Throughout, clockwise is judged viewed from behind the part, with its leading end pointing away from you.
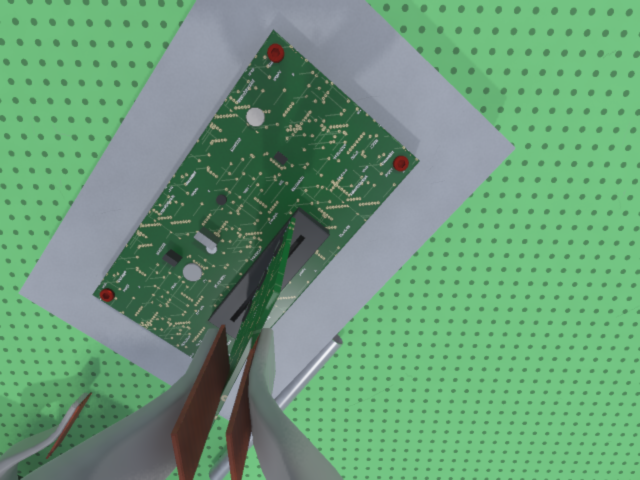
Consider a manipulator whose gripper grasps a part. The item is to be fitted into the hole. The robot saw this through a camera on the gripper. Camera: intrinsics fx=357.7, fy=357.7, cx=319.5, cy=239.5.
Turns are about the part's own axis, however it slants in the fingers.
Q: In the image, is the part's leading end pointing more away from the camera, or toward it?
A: away
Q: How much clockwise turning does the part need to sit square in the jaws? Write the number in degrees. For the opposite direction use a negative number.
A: -27
